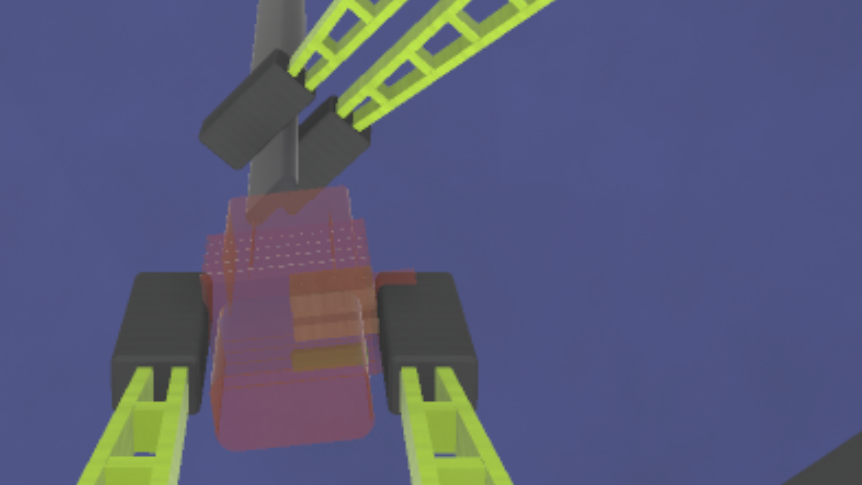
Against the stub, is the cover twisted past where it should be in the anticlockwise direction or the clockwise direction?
clockwise

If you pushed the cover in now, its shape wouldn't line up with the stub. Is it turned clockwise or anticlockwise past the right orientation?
It's turned clockwise past it.

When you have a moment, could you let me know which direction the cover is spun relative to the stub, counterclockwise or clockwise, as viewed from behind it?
Clockwise

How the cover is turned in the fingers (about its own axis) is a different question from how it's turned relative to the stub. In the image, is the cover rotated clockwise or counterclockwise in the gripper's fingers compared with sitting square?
counterclockwise

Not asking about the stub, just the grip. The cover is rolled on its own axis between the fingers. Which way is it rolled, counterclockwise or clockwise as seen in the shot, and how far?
Counterclockwise, 7°

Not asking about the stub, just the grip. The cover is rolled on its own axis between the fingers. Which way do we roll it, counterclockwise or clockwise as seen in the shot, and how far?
Clockwise, 7°

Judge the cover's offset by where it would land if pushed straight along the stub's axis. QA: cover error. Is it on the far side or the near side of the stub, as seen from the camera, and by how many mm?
Near side, 4.1 mm

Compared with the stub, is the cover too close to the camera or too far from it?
Too close

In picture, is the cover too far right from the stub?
Yes

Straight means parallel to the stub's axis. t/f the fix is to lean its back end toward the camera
false

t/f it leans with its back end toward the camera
true
